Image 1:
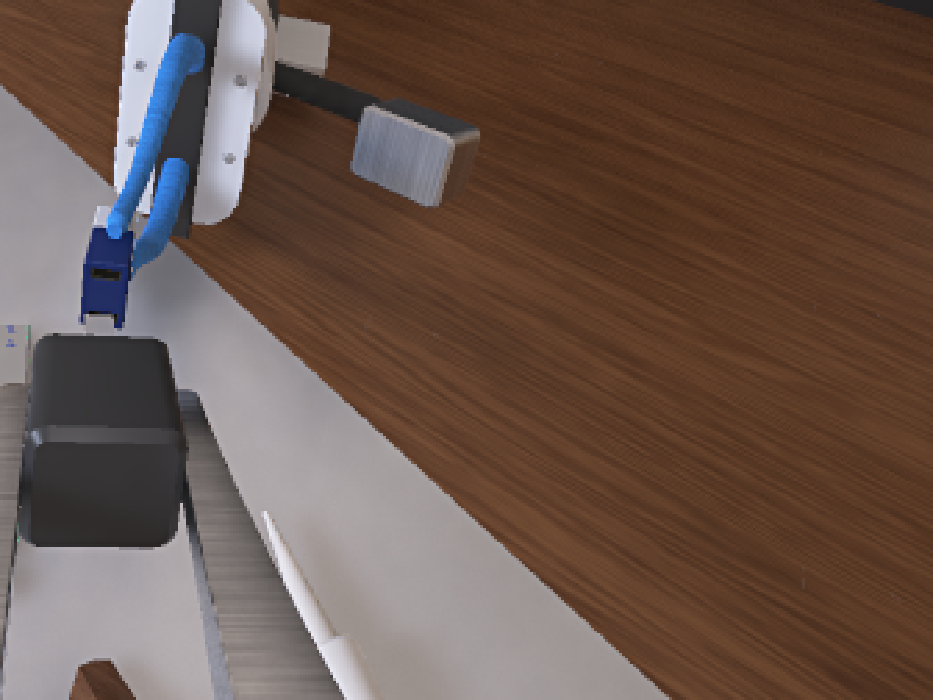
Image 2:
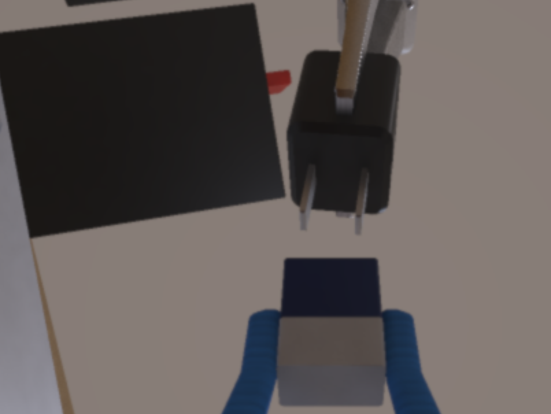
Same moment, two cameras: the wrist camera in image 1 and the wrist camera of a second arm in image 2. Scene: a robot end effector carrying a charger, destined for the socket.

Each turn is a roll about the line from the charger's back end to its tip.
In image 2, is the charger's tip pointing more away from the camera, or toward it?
Toward

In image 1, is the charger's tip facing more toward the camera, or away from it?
Away

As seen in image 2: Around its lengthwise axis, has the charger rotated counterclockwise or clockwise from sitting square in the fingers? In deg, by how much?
0 degrees

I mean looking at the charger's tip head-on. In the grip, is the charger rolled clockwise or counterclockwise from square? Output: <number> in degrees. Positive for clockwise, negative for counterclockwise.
0
